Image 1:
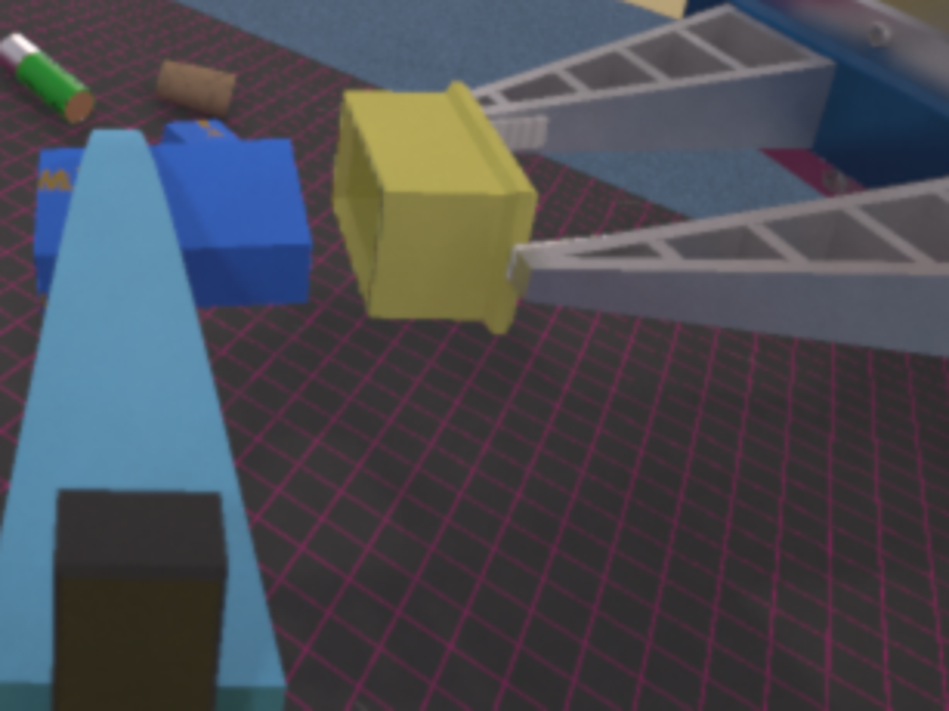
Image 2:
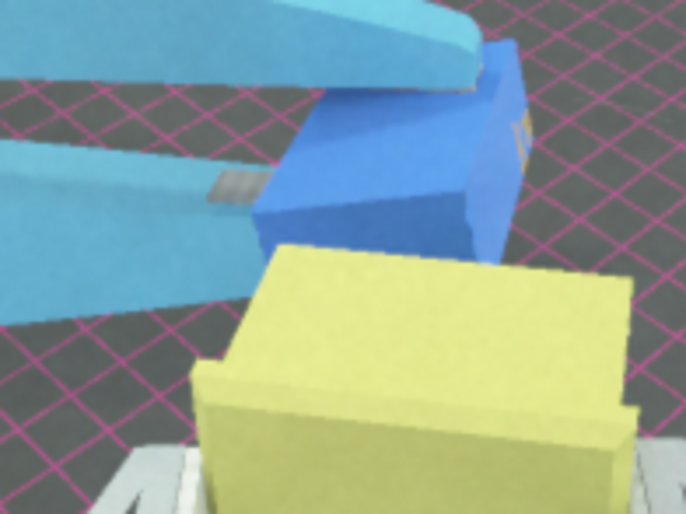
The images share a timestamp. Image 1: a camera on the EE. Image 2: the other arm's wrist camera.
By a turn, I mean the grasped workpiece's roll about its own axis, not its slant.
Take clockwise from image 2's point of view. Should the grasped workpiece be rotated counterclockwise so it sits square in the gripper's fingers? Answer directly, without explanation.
no
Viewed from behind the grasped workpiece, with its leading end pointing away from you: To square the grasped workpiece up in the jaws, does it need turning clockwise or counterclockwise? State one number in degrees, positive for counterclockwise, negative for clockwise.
11
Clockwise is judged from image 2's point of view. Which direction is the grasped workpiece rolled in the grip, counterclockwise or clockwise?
counterclockwise
